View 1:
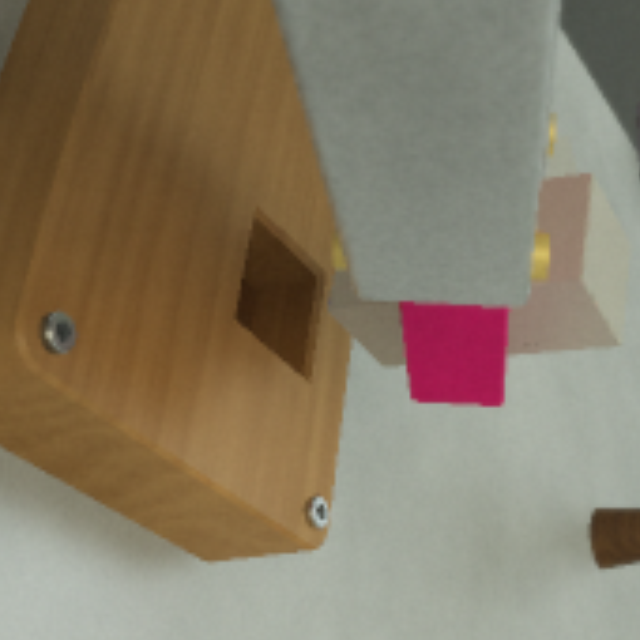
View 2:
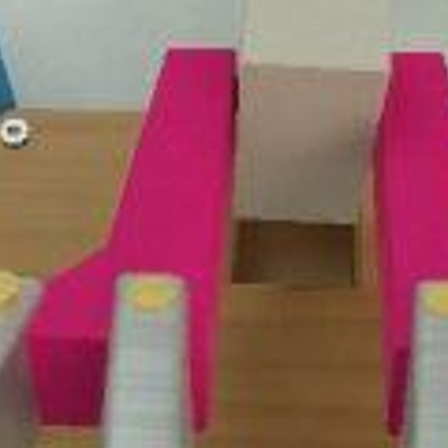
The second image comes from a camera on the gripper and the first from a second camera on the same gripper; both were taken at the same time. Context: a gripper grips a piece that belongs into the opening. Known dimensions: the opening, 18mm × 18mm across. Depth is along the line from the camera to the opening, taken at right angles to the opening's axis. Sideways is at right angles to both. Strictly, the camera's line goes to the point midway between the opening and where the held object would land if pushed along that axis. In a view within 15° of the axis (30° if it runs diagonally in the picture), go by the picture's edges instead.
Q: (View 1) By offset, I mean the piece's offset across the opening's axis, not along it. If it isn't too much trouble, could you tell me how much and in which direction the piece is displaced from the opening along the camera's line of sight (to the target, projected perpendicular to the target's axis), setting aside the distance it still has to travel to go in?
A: 2.4 mm away from the camera
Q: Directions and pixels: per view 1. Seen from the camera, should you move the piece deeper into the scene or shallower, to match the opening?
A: Shallower
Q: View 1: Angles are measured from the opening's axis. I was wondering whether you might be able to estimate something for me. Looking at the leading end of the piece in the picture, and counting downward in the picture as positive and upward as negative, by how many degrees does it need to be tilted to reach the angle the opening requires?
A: +4°
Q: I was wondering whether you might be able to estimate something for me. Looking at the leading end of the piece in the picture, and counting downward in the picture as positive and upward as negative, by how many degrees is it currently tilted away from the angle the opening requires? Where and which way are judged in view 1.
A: -4°
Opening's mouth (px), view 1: (283, 294)
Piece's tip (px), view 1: (364, 289)
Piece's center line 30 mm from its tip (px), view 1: (560, 265)
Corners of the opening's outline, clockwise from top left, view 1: (258, 212), (322, 275), (307, 375), (239, 317)
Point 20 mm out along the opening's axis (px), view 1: (404, 267)
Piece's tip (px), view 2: (295, 169)
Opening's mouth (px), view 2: (294, 227)
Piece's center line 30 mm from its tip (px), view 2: (312, 41)
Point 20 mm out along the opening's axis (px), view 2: (295, 159)
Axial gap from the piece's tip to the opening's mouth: 11.9 mm
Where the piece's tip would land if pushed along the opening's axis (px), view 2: (295, 208)
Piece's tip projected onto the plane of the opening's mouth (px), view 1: (294, 305)
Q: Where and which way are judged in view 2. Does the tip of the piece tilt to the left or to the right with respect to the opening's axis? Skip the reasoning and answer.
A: Left
